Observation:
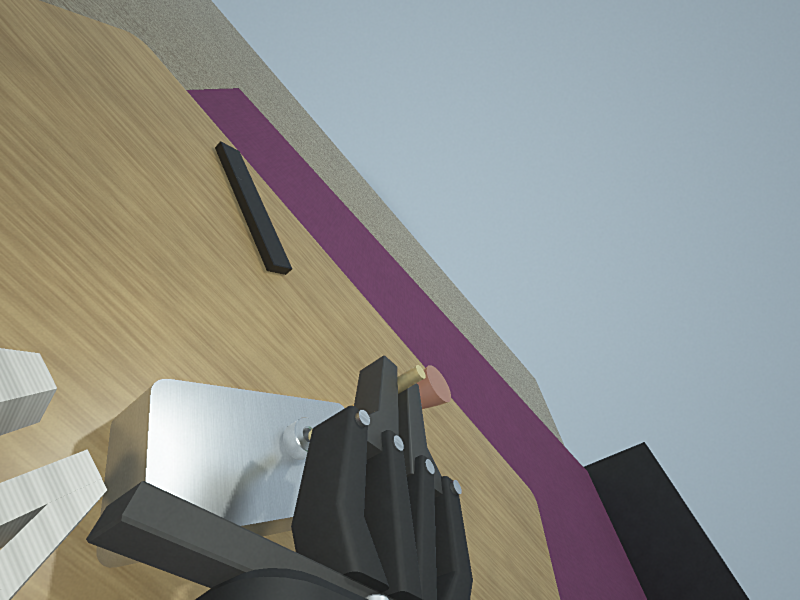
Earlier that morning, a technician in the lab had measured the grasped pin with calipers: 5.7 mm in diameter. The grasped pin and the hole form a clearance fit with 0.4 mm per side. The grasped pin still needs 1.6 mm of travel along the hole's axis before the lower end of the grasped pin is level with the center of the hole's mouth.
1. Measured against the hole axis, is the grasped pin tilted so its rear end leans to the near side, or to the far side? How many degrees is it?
0.0°
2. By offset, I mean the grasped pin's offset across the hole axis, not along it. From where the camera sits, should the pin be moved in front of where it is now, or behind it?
behind
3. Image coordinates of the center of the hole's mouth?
[309, 434]
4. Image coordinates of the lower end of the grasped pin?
[310, 438]
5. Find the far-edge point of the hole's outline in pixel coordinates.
[313, 431]
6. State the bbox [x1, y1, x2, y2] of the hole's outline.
[303, 427, 314, 441]
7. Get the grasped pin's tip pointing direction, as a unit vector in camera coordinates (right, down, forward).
[-0.76, 0.55, 0.35]
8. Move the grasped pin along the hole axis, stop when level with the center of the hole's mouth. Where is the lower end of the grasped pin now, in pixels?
[307, 439]
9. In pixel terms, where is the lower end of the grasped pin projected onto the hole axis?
[311, 432]
